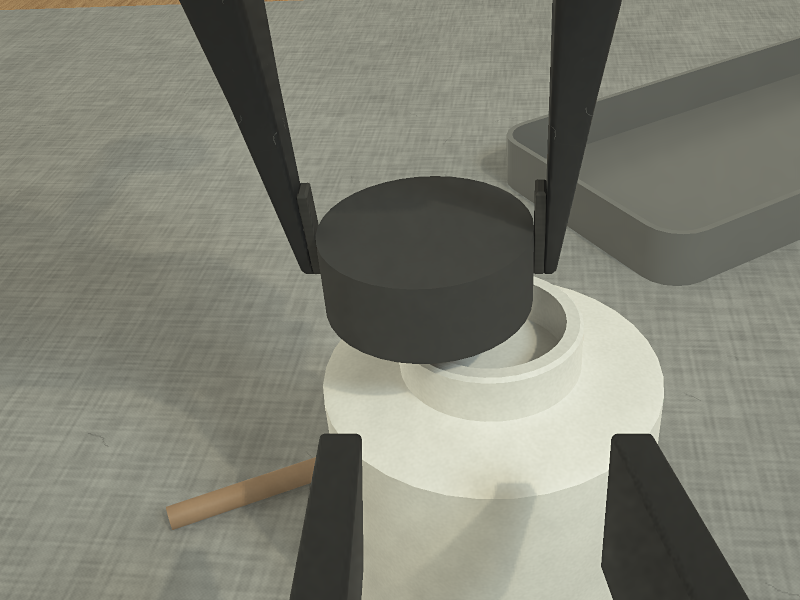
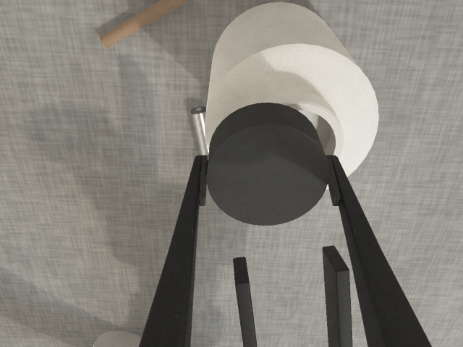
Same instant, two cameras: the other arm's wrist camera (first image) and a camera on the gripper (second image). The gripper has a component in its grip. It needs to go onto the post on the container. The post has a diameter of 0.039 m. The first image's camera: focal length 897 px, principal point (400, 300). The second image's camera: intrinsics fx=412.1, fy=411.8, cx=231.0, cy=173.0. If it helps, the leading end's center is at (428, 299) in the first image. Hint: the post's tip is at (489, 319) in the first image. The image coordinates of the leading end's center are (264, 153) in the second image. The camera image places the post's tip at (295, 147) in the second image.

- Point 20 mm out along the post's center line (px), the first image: (487, 237)
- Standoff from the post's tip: 5.1 mm
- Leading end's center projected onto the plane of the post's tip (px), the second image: (263, 147)
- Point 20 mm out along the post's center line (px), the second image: (302, 175)
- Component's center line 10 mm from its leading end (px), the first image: (426, 258)
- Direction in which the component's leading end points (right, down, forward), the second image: [0.00, -0.55, 0.83]
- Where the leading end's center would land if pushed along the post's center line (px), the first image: (430, 319)
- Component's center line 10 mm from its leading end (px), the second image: (266, 167)

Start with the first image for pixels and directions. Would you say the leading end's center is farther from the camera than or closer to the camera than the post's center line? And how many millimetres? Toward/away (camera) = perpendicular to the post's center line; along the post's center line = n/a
1.0 mm farther

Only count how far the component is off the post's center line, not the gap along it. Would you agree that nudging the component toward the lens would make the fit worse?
No
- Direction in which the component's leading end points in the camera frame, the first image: [0.07, 0.81, 0.58]
